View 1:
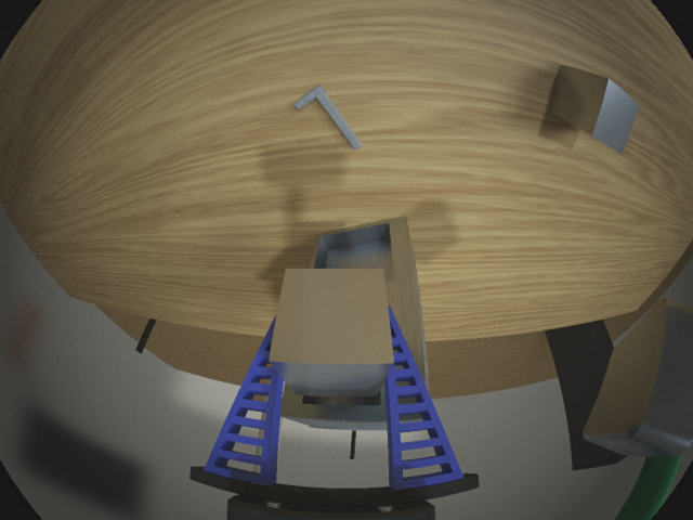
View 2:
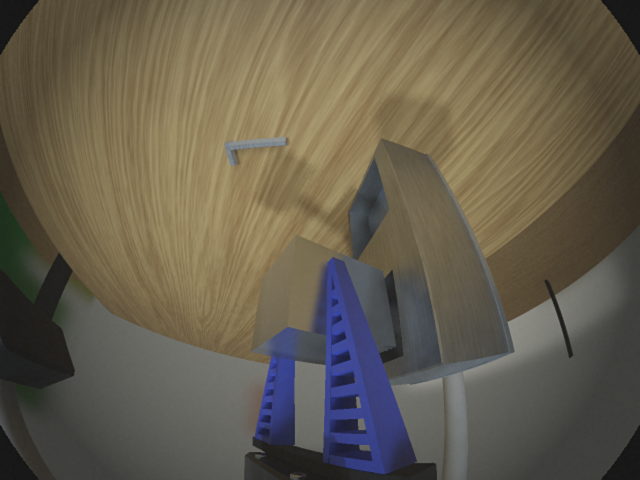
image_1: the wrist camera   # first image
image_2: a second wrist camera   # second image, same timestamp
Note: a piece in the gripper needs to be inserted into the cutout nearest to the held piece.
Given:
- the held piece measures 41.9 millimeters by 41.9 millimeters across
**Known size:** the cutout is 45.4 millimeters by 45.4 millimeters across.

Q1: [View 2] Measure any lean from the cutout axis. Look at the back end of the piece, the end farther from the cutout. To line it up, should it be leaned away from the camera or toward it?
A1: Away

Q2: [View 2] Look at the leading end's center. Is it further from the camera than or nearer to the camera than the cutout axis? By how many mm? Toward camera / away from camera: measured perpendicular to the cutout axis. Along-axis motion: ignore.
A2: further, 0.4 mm

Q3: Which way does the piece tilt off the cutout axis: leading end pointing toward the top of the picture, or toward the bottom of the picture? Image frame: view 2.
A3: down

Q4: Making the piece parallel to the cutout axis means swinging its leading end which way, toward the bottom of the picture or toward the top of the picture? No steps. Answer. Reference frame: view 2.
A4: up

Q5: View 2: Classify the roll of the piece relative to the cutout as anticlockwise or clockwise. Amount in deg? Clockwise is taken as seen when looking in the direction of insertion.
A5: anticlockwise, 4°
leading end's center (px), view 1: x=336, y=359
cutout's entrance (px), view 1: x=342, y=367
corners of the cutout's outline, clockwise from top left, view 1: x=312, y=335, x=381, y=330, x=380, y=405, x=301, y=403
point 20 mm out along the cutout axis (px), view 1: x=329, y=355
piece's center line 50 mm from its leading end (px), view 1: x=332, y=313
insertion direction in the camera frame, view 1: [0.31, 0.67, 0.67]
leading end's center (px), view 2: x=361, y=321
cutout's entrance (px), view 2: x=377, y=324
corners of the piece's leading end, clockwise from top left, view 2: x=337, y=303, x=382, y=270, x=396, y=346, x=340, y=366
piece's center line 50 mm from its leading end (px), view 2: x=274, y=298
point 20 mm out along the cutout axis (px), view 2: x=343, y=322
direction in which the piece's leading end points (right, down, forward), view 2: [0.85, 0.36, 0.38]
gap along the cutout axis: 9.5 mm
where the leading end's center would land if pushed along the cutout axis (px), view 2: x=377, y=322
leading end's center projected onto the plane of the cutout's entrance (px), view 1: x=342, y=365

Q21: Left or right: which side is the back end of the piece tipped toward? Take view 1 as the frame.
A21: Right

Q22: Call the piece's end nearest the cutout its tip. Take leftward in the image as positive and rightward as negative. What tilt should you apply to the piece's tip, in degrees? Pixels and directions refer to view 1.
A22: -18°
